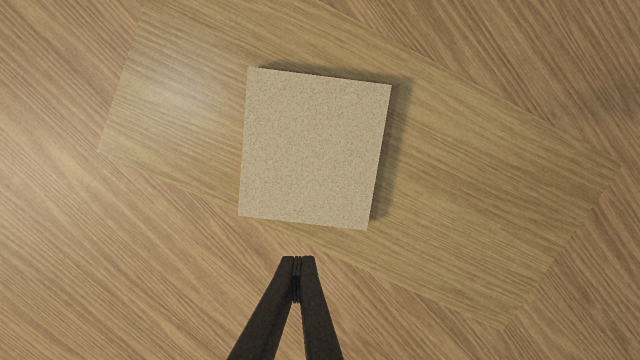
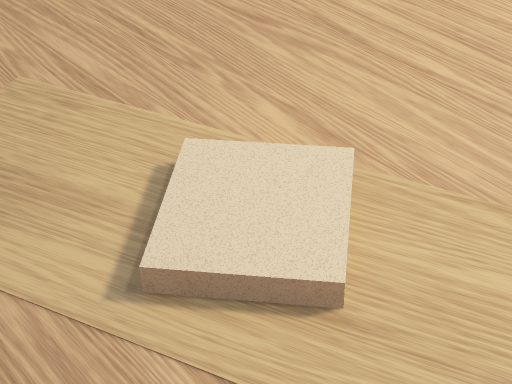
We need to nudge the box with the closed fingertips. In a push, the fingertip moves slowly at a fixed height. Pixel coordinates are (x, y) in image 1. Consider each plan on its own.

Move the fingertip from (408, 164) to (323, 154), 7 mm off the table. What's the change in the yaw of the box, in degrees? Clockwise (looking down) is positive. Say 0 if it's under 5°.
0

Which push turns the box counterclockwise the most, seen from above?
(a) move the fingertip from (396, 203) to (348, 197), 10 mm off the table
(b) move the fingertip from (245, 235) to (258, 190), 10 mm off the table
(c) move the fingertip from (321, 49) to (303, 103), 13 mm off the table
(c)

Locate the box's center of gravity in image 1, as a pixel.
(311, 151)

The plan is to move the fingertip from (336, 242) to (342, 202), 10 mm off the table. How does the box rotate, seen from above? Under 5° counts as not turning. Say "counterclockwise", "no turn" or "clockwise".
counterclockwise

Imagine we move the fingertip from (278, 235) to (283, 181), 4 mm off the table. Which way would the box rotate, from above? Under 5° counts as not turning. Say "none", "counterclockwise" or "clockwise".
clockwise

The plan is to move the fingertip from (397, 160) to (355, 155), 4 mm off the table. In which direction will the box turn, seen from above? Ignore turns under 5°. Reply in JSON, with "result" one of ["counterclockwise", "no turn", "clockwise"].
{"result": "no turn"}

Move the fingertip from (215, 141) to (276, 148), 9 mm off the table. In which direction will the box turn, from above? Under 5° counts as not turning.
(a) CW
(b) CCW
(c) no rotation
c

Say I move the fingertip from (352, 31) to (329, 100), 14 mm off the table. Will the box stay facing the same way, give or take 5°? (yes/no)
yes

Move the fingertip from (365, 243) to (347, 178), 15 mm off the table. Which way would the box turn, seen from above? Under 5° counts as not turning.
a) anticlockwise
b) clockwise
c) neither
a

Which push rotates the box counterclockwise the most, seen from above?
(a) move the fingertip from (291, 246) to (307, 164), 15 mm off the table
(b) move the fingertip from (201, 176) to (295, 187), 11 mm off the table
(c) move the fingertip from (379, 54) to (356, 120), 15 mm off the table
(b)

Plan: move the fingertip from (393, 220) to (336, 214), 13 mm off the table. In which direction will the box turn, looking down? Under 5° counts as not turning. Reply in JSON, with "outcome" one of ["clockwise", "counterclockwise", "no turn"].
{"outcome": "clockwise"}

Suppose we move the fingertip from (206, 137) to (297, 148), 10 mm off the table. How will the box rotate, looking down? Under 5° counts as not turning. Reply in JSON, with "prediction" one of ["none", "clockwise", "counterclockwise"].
{"prediction": "none"}

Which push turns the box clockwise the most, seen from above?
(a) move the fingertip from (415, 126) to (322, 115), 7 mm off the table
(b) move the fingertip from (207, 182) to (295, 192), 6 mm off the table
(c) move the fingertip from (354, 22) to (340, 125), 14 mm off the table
(c)
